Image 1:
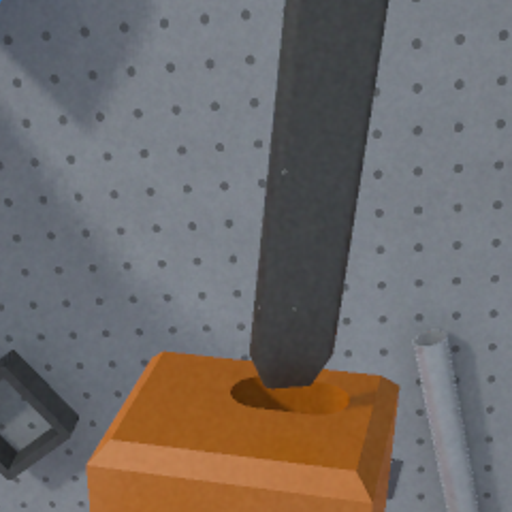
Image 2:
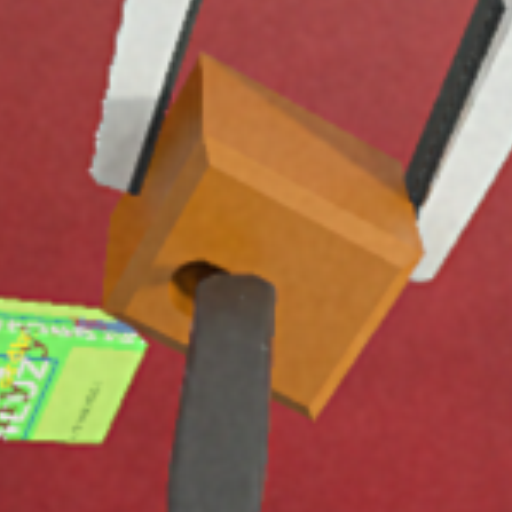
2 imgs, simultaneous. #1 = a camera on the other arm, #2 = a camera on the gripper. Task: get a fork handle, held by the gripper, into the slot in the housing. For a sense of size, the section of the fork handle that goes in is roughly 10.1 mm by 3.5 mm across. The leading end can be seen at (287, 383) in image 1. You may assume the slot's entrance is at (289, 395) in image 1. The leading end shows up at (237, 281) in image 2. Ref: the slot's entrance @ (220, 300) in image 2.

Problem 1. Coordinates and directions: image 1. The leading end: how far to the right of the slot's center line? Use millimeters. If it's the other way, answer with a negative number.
-0.3

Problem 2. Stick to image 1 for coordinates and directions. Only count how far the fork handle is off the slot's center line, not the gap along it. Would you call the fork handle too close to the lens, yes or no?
Yes

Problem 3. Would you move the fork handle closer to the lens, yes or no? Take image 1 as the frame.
No

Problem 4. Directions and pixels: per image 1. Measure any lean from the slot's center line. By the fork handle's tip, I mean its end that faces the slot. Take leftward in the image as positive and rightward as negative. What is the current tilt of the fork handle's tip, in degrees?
4.2°

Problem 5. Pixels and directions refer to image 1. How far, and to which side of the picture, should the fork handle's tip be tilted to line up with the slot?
4.2° to the right

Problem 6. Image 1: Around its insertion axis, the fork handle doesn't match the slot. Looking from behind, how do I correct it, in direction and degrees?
Clockwise by 28.6°

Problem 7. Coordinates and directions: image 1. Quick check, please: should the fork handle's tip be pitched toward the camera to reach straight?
Yes

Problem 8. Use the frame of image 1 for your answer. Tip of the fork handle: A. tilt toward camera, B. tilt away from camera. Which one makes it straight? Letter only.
A
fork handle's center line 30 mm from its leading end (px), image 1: (321, 119)
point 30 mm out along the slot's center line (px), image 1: (301, 144)
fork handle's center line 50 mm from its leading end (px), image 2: (219, 450)
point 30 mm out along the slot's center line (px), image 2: (224, 405)
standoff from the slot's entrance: 4.3 mm
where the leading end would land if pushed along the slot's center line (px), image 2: (236, 267)
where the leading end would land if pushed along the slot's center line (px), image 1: (286, 415)
